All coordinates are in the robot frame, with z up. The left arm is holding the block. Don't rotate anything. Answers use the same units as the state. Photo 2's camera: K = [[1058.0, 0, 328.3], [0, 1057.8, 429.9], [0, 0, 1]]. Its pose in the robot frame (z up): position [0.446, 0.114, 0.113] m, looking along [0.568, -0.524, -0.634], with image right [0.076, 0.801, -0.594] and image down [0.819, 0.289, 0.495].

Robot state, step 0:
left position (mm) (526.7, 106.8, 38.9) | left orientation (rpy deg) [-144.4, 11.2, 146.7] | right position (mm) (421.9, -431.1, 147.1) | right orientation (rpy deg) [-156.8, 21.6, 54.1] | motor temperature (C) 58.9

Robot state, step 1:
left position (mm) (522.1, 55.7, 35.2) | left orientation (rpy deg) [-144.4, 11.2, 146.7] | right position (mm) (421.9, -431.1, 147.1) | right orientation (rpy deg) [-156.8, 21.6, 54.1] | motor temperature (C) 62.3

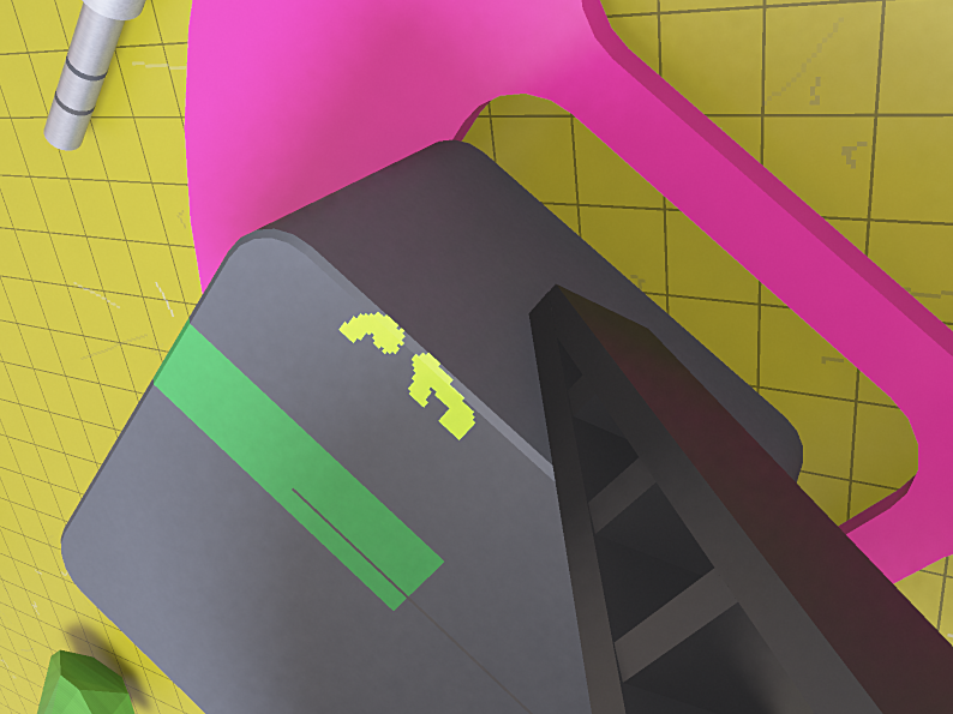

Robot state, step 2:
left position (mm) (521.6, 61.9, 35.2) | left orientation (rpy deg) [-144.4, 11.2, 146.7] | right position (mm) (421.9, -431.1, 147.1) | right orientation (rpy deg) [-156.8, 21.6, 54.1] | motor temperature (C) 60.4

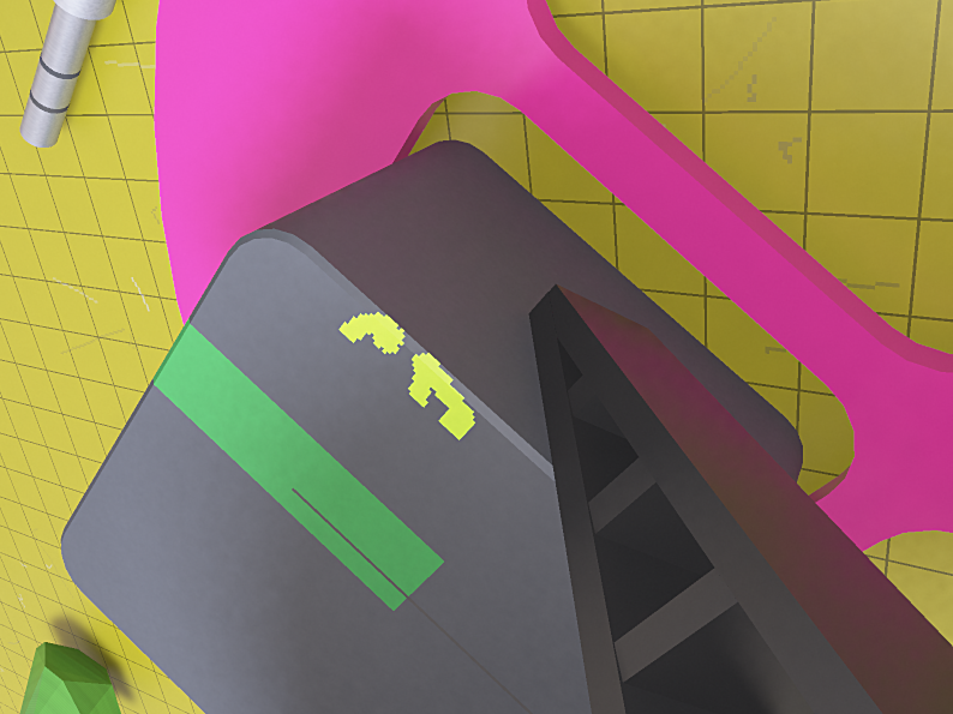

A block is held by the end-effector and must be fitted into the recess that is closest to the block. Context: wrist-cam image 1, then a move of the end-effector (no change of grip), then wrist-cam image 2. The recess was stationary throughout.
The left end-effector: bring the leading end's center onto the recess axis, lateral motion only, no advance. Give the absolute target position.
(521.7, 61.9, 35.2)
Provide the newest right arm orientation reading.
[-156.8, 21.6, 54.1]
